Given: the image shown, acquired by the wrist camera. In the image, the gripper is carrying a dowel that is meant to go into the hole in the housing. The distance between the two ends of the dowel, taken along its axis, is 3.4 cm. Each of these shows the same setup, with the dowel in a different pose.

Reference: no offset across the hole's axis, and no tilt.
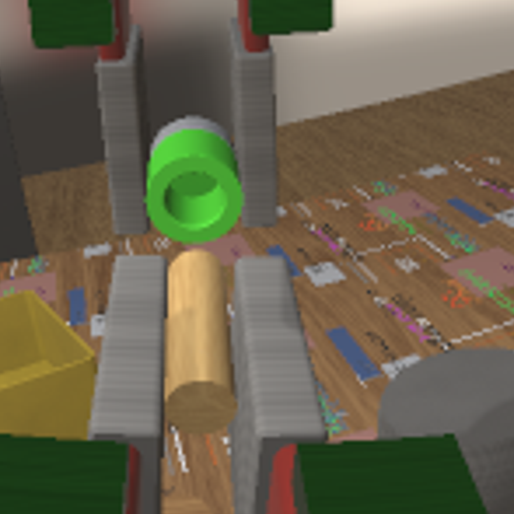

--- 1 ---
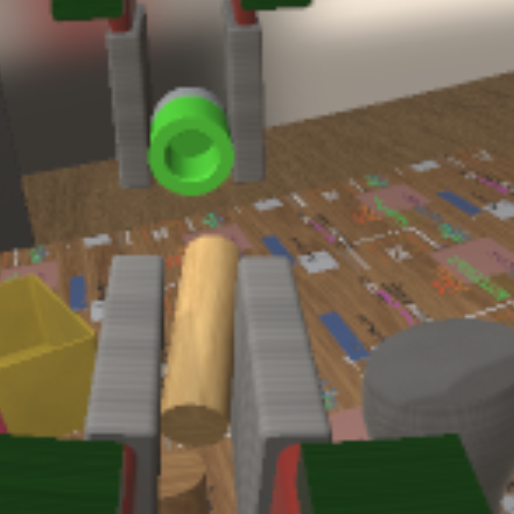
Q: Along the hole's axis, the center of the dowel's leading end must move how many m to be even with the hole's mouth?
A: 0.0520 m

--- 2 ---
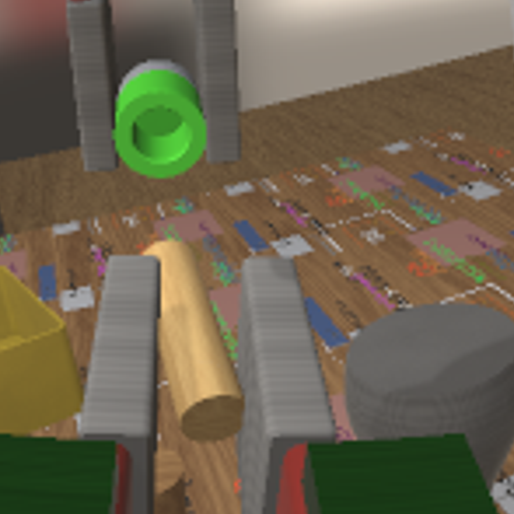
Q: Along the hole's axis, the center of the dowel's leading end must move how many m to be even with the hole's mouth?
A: 0.0400 m

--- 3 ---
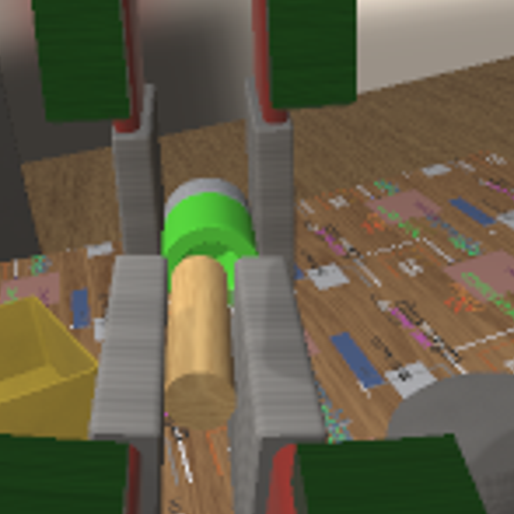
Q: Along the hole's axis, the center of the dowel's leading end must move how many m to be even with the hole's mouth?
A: 0.0212 m

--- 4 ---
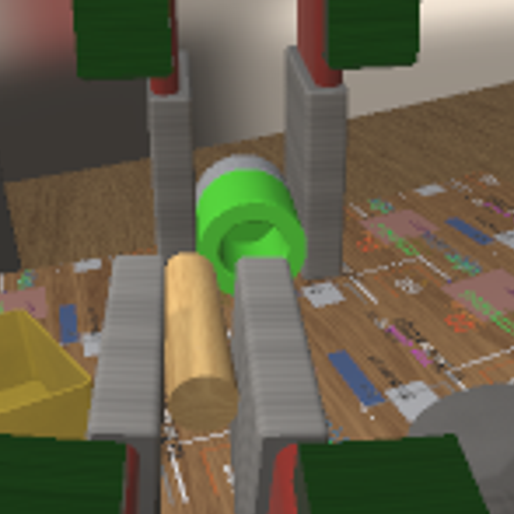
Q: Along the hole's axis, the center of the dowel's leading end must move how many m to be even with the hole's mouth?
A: 0.0090 m
